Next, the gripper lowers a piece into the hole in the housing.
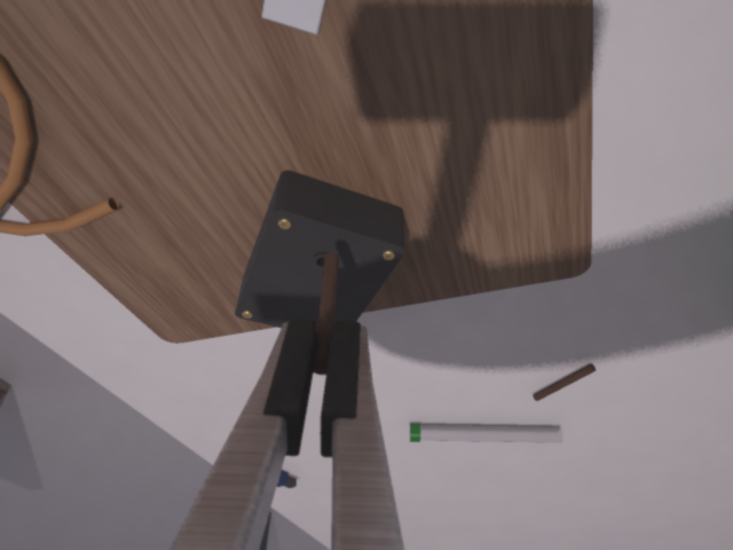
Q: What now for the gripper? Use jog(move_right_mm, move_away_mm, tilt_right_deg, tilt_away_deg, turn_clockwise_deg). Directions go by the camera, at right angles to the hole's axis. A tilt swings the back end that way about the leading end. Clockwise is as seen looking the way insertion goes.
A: jog(-2.4, 18.7, 0, 0, 0)
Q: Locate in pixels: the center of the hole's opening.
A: (324, 262)
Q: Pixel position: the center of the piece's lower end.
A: (332, 257)
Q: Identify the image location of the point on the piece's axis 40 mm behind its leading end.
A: (322, 355)
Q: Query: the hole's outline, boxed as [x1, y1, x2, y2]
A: [316, 257, 333, 268]
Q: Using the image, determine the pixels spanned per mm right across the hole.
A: 2.5
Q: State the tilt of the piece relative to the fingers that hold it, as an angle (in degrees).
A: 24 deg
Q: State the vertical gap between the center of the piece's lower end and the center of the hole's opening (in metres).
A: 0.0133 m
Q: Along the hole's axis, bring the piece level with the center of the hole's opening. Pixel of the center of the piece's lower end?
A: (334, 230)
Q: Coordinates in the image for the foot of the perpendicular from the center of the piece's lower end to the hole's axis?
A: (322, 289)
